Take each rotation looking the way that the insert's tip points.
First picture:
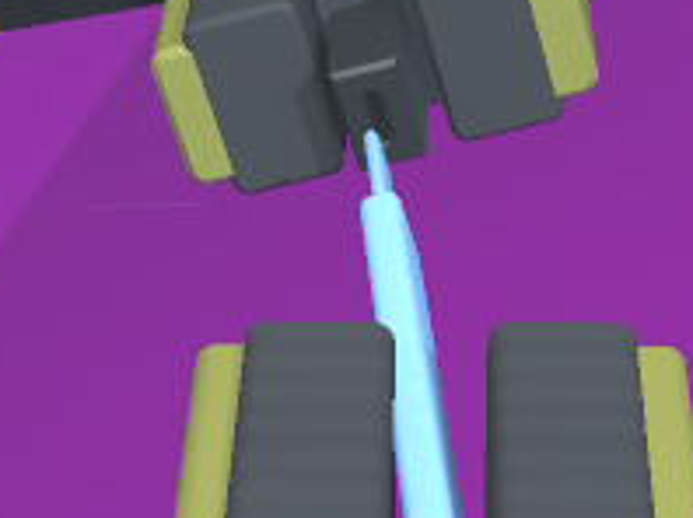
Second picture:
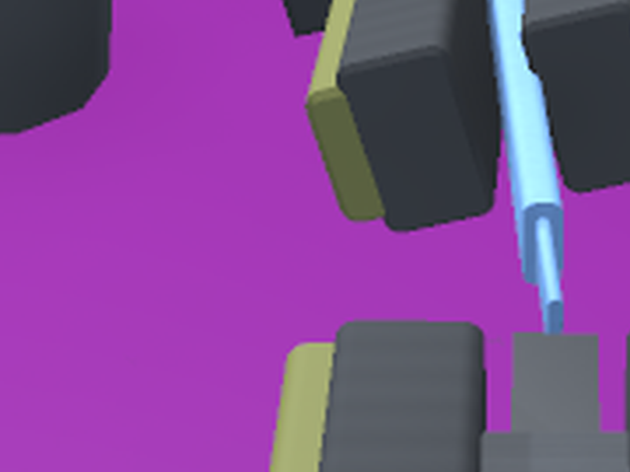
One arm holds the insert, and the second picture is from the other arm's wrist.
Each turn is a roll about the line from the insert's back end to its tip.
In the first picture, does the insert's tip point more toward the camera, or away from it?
Away
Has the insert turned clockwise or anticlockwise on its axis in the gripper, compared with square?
Anticlockwise
